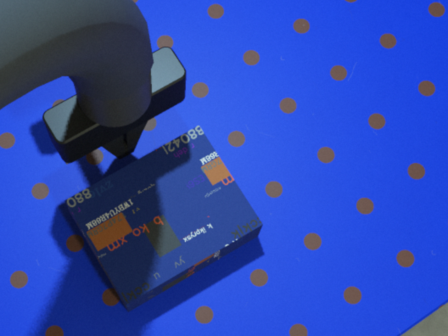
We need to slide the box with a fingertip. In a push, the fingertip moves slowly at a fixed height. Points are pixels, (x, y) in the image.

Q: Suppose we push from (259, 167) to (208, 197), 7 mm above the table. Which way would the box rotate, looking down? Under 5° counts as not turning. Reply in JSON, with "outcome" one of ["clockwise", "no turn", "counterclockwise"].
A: {"outcome": "no turn"}
